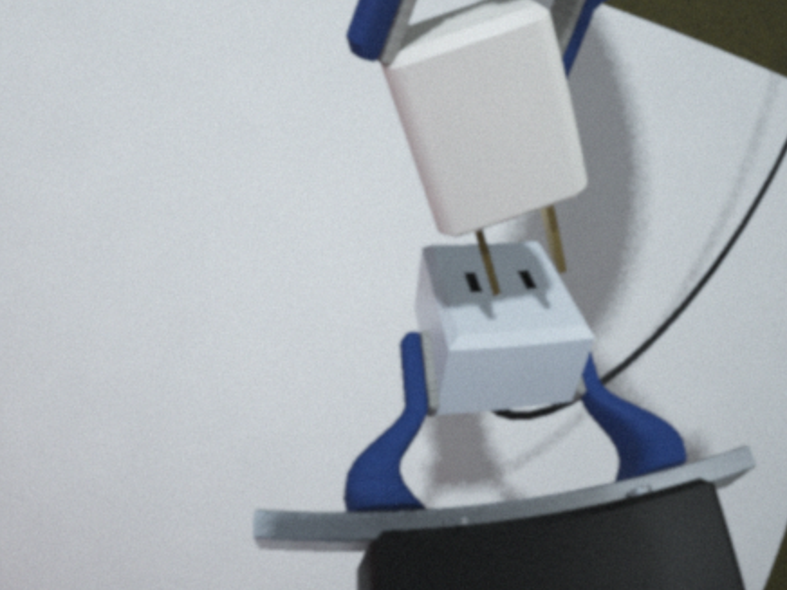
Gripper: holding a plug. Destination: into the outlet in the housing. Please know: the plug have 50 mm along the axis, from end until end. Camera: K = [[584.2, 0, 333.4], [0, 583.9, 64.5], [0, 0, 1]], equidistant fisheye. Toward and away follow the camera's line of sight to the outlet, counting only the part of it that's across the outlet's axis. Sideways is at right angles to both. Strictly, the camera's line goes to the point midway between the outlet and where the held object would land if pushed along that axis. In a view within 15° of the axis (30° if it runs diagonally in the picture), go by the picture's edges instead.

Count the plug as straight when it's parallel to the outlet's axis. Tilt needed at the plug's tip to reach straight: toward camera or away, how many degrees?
Toward, 9°

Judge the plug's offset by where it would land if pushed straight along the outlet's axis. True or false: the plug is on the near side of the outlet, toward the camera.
True

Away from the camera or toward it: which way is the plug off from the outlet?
toward

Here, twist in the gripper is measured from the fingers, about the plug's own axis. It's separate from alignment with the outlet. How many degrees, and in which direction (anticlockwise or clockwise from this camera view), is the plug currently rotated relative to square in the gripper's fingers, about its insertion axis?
33°, clockwise

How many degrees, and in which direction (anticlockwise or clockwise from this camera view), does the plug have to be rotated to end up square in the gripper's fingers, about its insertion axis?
33°, anticlockwise

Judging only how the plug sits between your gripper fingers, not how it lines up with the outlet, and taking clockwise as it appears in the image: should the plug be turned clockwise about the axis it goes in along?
No

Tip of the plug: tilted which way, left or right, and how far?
20° to the right

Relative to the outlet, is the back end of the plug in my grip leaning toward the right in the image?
No

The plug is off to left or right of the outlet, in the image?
Right
